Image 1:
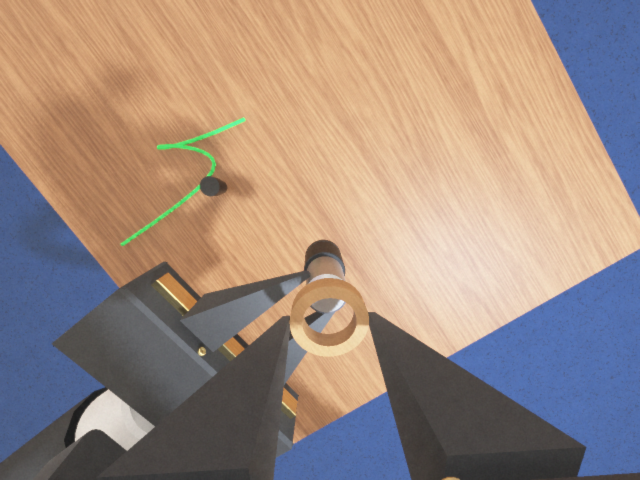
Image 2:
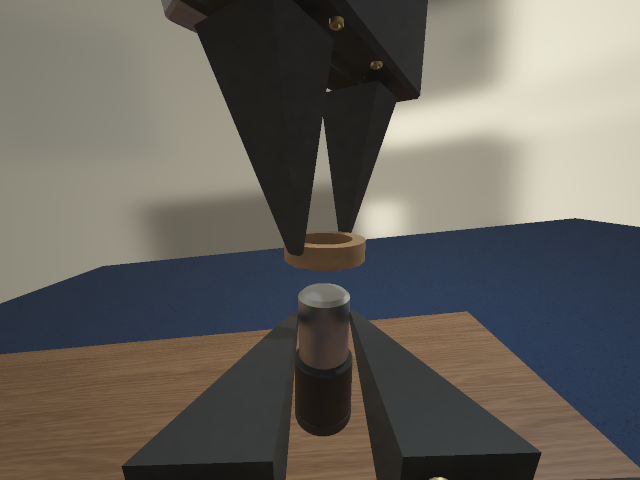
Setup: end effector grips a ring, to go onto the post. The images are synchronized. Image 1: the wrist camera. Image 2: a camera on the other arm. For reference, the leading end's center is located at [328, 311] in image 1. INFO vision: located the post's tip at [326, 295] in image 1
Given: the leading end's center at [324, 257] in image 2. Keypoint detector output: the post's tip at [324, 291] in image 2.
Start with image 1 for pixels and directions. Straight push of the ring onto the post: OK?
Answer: Yes. It's lined up and straight, so guide it straight on.
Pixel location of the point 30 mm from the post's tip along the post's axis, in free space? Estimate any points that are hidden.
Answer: [329, 326]
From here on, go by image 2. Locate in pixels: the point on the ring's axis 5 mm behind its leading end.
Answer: [324, 247]
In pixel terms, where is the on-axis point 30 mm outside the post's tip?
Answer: [324, 232]
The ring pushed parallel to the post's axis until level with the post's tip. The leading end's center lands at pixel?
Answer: [324, 291]
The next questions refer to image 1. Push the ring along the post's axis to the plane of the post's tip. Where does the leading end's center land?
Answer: [326, 295]
